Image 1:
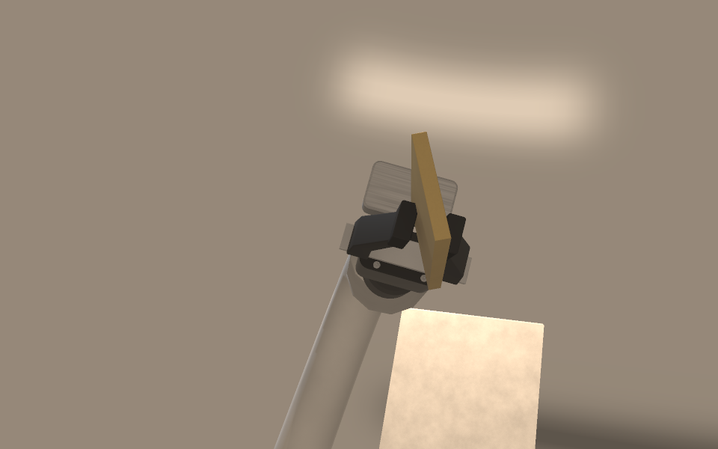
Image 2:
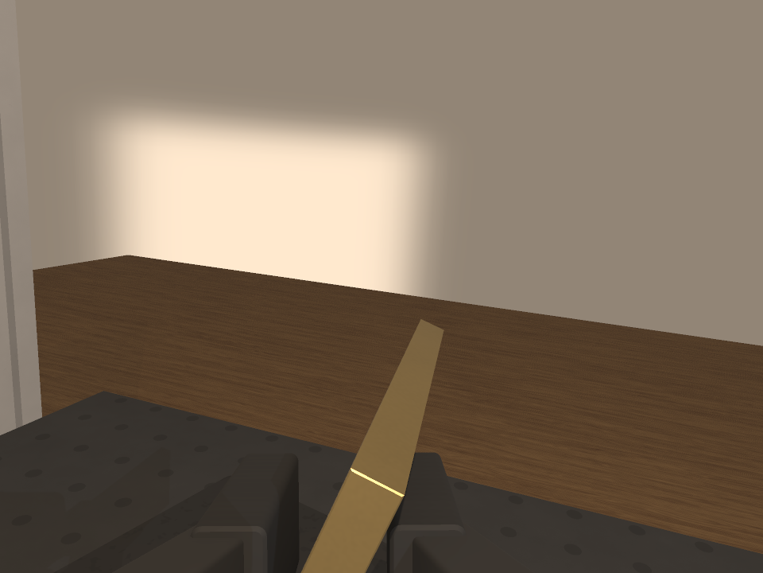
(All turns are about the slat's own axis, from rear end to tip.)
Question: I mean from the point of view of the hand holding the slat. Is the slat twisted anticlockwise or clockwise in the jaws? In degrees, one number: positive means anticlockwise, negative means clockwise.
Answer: -24

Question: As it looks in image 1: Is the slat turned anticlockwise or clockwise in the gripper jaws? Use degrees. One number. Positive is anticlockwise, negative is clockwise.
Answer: 24

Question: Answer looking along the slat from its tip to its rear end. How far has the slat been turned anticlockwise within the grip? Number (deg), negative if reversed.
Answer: 24
